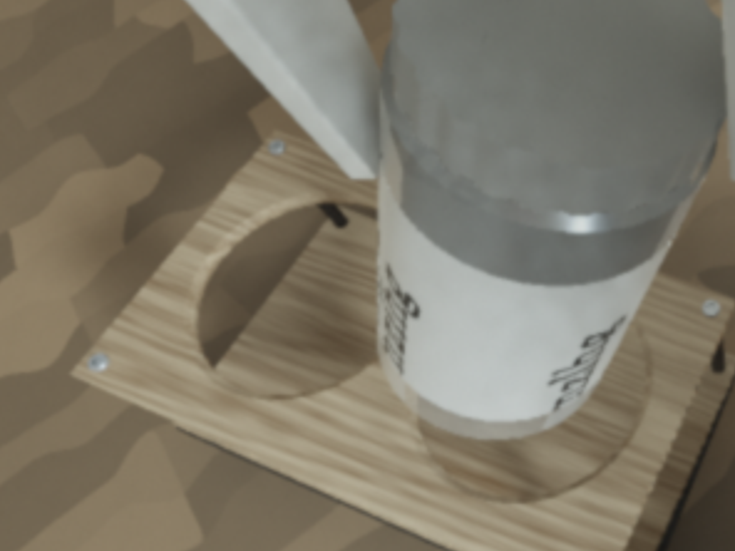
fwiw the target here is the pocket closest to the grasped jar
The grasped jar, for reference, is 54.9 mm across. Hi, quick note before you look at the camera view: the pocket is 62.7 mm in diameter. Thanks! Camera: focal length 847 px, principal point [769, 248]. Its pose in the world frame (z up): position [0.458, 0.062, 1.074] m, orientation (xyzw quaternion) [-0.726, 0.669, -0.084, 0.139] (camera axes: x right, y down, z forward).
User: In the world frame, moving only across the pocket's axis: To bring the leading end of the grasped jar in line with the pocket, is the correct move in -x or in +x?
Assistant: -x

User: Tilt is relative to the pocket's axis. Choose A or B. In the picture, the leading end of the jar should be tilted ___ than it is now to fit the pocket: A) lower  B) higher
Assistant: B

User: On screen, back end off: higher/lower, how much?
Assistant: Higher, 5°

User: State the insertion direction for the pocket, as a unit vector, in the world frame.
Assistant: [-0.19, 0.05, -0.98]

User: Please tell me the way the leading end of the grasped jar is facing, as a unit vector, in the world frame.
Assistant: [-0.29, 0.40, -0.87]

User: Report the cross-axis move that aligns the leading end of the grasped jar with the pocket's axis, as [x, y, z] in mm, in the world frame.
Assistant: [-2.4, -3.3, 0.3]

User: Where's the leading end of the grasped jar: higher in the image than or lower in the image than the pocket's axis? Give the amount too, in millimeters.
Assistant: higher, 2.7 mm

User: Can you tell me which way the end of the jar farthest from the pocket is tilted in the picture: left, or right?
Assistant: Right

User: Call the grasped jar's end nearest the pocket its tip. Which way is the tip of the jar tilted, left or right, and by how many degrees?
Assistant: Left, 21 degrees
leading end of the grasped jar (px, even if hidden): [497, 337]
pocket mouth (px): [530, 379]
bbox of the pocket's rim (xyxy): [413, 277, 645, 495]
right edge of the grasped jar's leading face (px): [598, 353]
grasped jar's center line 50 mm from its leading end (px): [526, 229]
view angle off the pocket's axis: 25°
